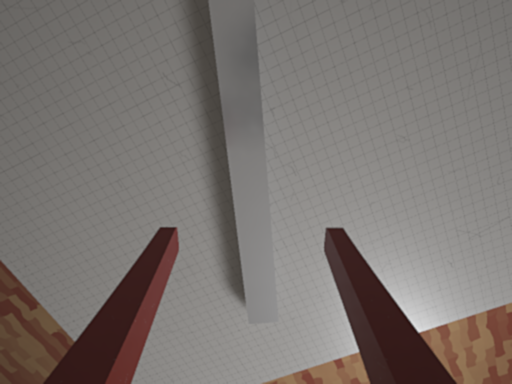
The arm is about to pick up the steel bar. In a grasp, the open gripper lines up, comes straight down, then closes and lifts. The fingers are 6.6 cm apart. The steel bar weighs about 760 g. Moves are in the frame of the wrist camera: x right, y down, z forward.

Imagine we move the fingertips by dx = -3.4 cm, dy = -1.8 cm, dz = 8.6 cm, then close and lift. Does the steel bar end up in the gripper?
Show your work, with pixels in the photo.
Open fingertips: (158, 195) and (251, 195)
Their height above the table: 1.2 cm
Way in: a finger hits the steel bar at (251, 191).
Answer: No.
